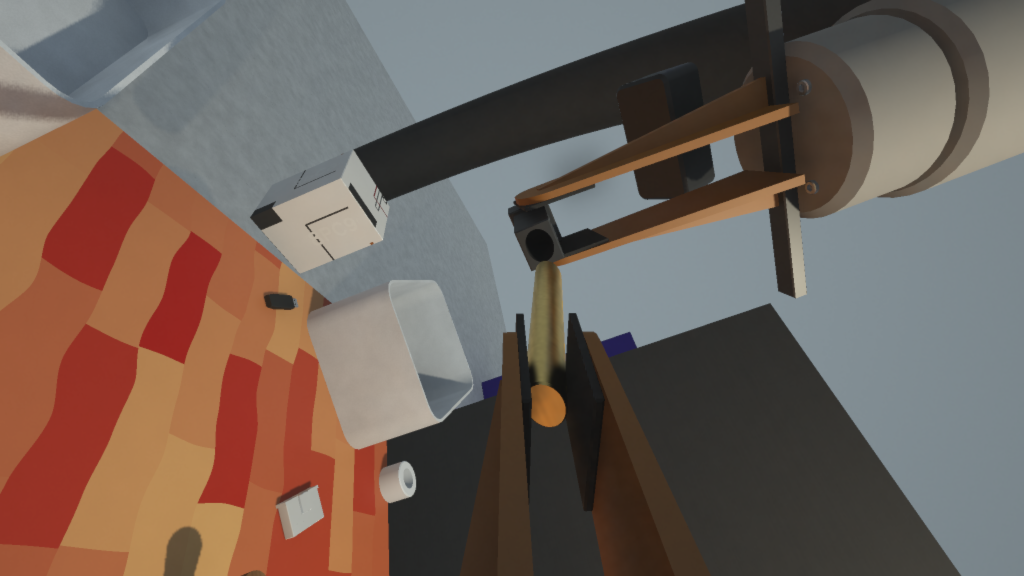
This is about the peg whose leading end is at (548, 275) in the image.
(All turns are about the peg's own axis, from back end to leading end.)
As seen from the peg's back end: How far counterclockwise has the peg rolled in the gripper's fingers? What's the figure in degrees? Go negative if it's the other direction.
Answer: 21
